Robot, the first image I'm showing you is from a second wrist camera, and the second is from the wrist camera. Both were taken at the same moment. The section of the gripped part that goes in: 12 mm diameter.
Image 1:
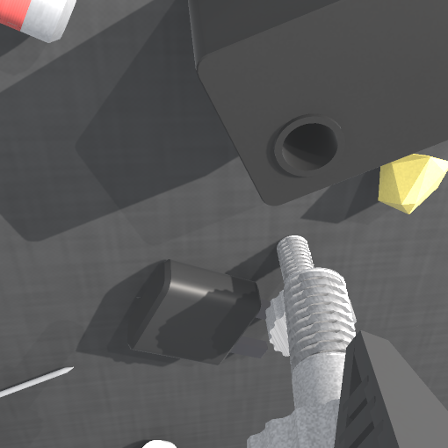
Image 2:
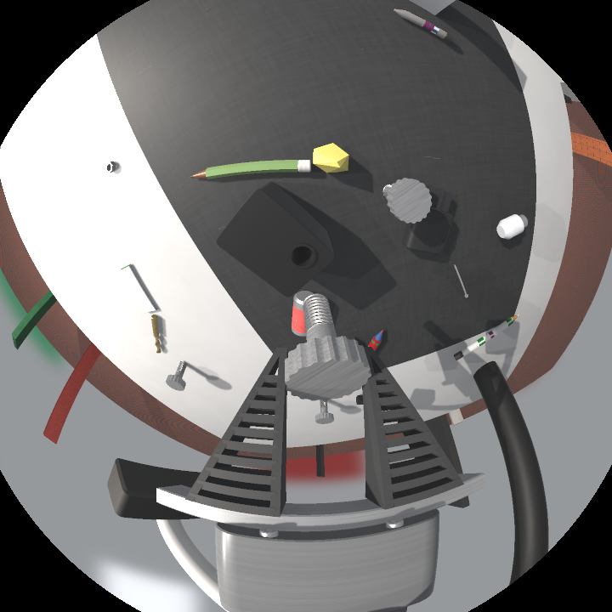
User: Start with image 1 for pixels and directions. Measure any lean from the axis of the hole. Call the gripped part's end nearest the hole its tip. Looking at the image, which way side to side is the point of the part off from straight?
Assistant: Right
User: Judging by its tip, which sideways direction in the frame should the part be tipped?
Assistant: Left
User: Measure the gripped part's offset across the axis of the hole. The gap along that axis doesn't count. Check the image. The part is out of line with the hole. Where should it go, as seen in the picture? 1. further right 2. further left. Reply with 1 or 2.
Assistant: 1
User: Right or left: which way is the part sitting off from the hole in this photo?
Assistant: left
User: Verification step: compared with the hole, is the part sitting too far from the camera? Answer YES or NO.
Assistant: YES
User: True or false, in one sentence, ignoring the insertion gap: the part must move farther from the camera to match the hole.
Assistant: False, it must not move farther from the camera.
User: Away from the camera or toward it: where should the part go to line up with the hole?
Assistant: Toward it
